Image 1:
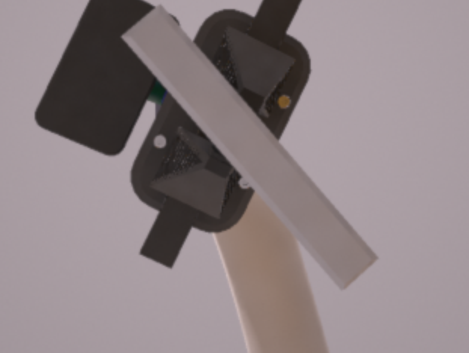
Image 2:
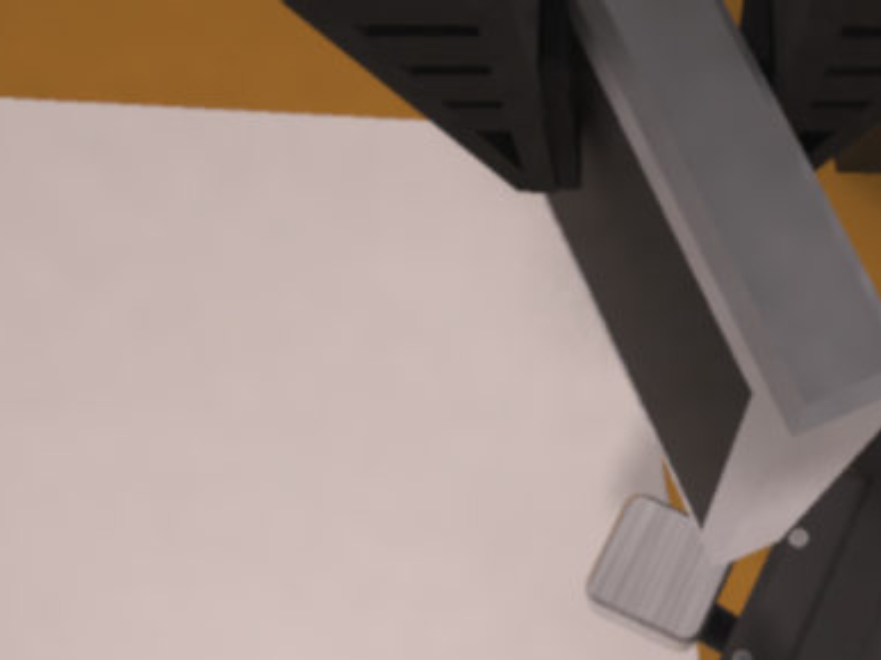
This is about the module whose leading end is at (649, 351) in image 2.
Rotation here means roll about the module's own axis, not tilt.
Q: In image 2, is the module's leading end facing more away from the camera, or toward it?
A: Away
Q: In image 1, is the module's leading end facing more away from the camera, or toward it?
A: Toward
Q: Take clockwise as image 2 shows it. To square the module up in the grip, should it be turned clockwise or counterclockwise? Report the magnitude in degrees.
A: 23° clockwise
